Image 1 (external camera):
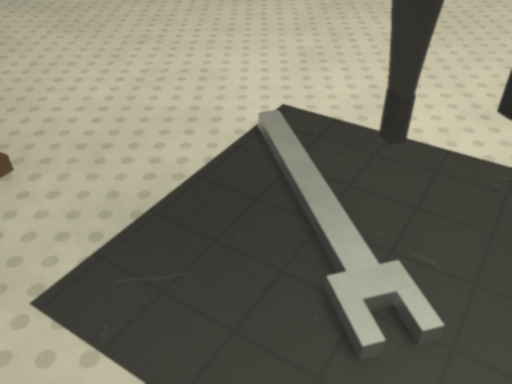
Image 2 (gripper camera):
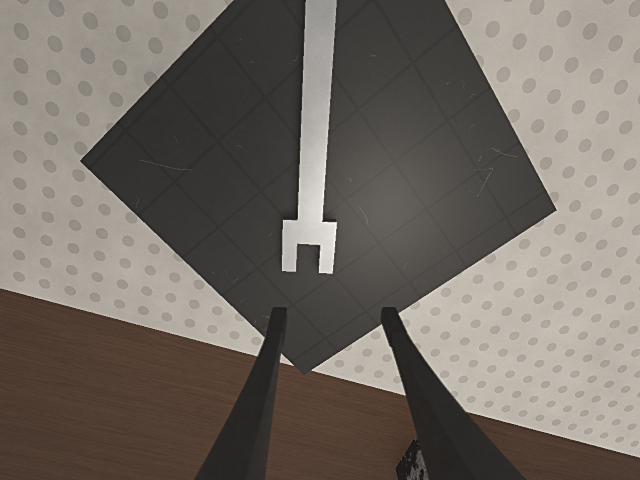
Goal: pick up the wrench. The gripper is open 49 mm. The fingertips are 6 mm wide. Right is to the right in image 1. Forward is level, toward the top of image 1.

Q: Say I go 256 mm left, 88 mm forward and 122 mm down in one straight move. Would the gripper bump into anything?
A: Yes.
